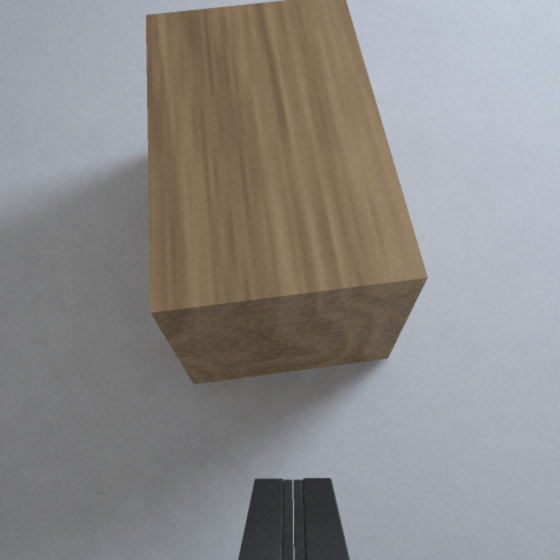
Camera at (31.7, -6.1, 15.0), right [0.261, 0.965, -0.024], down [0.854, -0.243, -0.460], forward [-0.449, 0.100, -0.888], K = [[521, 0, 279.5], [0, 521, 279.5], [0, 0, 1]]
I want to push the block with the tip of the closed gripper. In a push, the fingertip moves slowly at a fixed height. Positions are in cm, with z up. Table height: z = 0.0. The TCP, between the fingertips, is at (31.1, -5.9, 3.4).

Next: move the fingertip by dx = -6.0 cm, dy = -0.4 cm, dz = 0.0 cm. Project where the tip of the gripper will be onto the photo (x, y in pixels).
(214, 270)

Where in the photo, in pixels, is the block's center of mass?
(268, 189)

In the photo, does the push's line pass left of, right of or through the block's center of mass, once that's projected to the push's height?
Left of it

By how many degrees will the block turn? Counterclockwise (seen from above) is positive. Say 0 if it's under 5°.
-12

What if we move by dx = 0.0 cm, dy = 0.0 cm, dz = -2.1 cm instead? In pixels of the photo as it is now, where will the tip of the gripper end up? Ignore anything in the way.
(293, 519)

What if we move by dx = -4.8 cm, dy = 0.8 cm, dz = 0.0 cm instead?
(270, 301)

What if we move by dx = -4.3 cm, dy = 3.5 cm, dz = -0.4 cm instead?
(379, 299)

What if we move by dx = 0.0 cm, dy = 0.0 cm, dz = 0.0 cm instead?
(293, 516)
